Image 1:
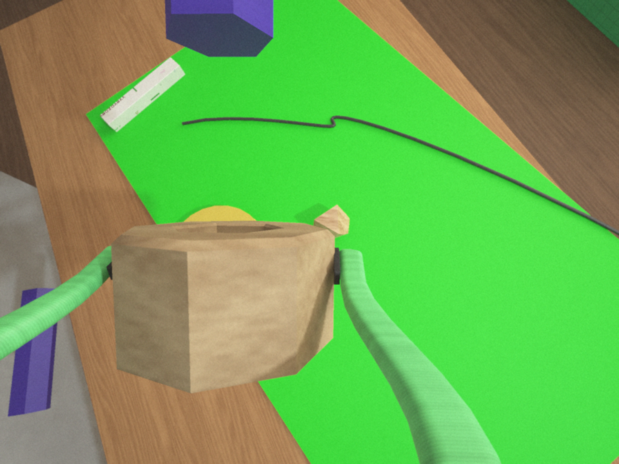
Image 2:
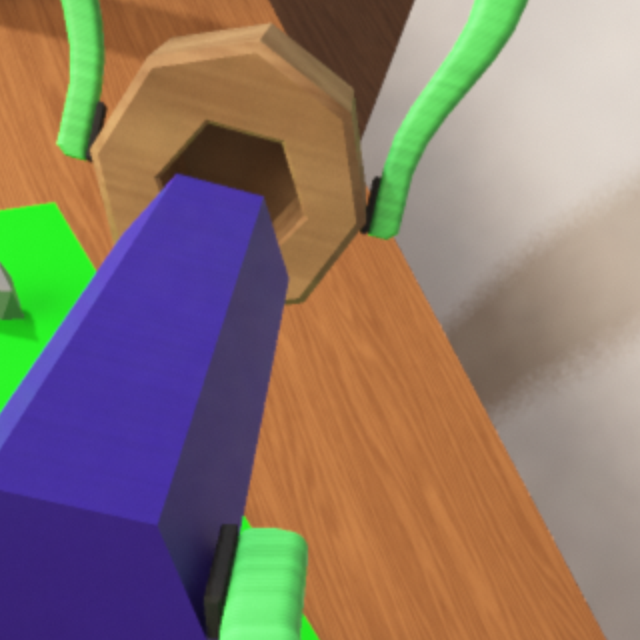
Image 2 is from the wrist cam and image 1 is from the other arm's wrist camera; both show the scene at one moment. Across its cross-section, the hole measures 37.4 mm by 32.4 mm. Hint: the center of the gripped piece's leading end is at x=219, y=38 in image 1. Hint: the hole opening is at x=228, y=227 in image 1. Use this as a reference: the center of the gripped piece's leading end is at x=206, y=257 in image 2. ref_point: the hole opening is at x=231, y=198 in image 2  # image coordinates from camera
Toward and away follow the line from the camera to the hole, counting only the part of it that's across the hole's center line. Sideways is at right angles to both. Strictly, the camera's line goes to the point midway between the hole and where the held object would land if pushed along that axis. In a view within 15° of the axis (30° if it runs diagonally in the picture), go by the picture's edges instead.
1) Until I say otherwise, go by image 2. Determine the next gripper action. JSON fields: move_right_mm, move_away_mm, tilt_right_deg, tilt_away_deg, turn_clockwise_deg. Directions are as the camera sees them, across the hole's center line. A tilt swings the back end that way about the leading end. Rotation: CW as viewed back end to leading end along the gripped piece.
{"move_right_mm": 0.0, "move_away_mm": 4.2, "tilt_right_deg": 0, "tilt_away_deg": 0, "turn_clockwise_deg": 0}
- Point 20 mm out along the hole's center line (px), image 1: x=227, y=168
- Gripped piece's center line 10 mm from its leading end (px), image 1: x=218, y=5
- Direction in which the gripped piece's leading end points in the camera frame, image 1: [-0.01, 1.00, 0.10]
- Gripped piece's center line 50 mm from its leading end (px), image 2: x=165, y=352
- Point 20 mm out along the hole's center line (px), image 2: x=222, y=219
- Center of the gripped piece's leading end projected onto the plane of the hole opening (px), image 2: x=238, y=183
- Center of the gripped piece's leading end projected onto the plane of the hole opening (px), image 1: x=222, y=228

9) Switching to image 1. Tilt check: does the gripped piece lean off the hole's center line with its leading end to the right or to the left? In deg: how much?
Right, 0.2°
